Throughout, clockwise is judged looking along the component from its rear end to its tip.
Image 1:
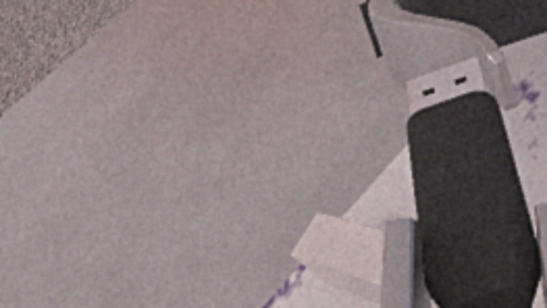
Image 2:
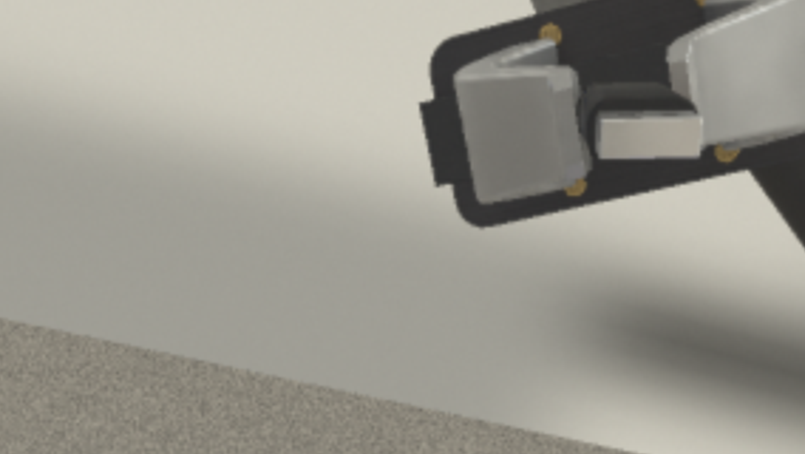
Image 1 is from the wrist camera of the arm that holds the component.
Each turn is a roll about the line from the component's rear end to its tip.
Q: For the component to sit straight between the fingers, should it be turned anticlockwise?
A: No

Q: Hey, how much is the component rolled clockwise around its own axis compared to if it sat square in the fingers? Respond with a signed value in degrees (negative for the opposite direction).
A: -12
